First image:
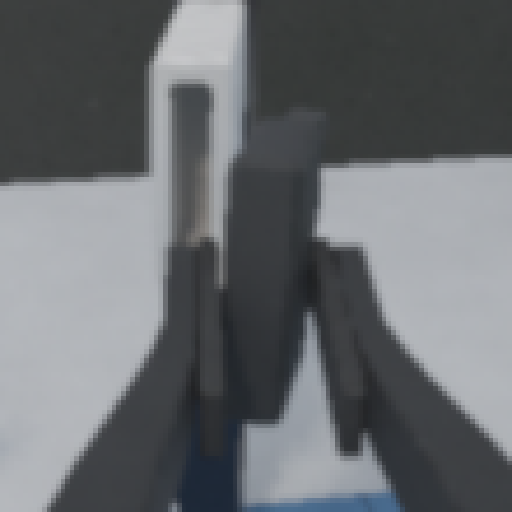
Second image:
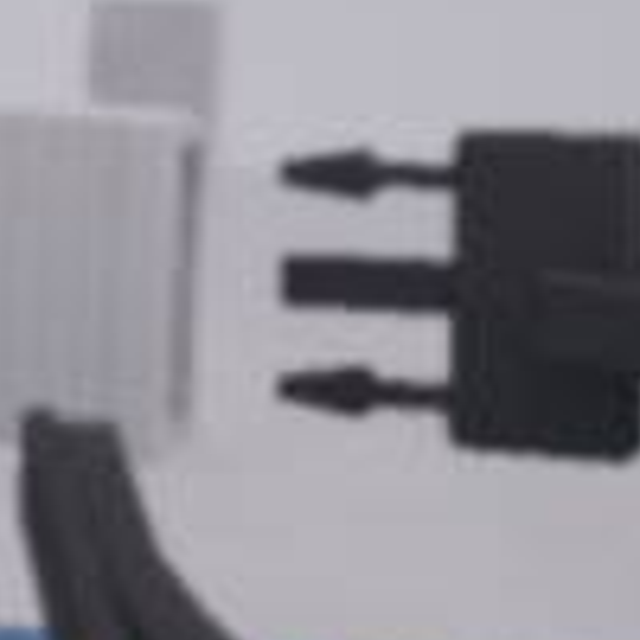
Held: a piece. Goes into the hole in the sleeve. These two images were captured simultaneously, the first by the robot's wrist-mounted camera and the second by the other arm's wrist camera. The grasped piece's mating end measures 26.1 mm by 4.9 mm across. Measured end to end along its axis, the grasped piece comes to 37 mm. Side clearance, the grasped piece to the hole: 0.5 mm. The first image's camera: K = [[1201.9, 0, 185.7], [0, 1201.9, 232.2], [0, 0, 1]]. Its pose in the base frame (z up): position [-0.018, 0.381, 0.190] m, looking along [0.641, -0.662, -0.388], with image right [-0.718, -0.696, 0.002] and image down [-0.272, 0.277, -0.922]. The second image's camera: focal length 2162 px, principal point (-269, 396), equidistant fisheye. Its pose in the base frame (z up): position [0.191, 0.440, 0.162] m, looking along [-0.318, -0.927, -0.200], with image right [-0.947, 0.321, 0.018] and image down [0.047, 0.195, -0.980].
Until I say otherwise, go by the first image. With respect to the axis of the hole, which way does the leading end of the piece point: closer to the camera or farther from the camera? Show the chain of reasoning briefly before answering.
If it were straight, the piece would be seen about 21° from end-on
It's seen about 18° from end-on
Its rear end leans 21 - 18 = 3° closer to the camera, so its leading end points farther from the camera
So: farther

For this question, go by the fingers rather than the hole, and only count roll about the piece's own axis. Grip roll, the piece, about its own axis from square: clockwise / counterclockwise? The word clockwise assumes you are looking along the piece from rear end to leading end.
clockwise

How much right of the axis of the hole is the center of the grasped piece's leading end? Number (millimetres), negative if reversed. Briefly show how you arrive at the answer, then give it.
Leading end at (302, 198), hole at (190, 178)
Gap along the axis ≈ 5.2 mm
Pushed straight in, it lands at (302, 184)
Its miss has a component of 111.9 px right
Scale that way ≈ 7.36 px/mm
Offset = 111.9 / 7.36 = 15.2 mm
So: 15.2

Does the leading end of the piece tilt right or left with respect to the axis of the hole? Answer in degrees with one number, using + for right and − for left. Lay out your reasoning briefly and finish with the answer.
Leading end at (302, 198)
30 mm back along its center line: (265, 276)
If it were straight, that would be at (302, 297)
The difference has a component of 39.1 px left
At about 9.24 px/mm, that's 39.1 / 9.24 = 4.2 mm
Its rear end leans asin(4.2 / 30) = 8° that way, so its leading end points right
So: 8

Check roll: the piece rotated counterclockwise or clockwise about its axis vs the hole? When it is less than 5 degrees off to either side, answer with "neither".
neither

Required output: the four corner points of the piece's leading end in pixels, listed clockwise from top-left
(291, 108), (329, 112), (313, 283), (277, 278)

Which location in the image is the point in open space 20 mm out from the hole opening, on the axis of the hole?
(176, 235)

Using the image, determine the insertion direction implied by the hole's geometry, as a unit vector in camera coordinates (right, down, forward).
[0.09, -0.39, 0.92]

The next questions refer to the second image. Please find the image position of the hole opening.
(184, 289)

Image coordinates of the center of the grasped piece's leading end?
(288, 279)

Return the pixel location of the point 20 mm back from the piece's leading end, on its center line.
(478, 289)

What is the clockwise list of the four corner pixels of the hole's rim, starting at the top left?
(180, 144), (202, 140), (187, 427), (165, 438)

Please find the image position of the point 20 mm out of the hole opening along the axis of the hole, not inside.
(392, 312)

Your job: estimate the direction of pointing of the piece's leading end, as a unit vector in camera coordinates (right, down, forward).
[-0.76, -0.07, 0.64]

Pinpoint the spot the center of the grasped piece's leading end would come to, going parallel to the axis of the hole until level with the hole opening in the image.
(238, 274)

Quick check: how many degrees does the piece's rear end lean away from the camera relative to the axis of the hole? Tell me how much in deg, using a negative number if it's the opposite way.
-8
